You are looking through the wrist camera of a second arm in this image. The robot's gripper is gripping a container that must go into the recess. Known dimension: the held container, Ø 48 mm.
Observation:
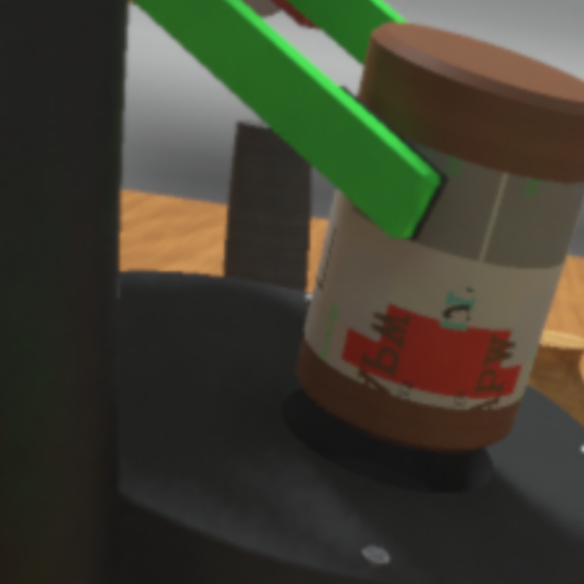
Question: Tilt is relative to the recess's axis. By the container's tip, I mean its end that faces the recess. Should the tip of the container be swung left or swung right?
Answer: It should be swung left.

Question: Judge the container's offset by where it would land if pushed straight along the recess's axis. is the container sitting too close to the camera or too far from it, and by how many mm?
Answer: too close to the camera, 6.4 mm

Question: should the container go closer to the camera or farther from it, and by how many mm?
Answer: farther from the camera, 6.4 mm
